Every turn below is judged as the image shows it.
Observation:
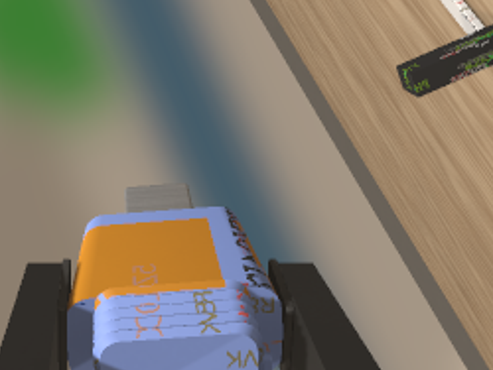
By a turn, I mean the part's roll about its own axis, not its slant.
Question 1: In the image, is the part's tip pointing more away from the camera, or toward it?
Away
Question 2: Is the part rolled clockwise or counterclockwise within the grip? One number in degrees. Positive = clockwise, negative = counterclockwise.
-5
